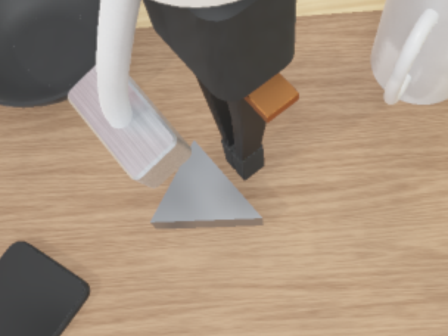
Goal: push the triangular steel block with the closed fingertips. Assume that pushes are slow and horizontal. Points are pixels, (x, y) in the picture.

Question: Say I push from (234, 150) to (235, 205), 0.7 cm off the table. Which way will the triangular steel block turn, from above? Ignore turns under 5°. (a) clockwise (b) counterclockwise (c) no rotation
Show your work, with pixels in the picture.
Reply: In the picture, it goes mostly down.
The center of mass is at (204, 196).
The push's line passes right of the center of mass.
Pushing down, right of the center of mass, turns it clockwise.
Answer: a
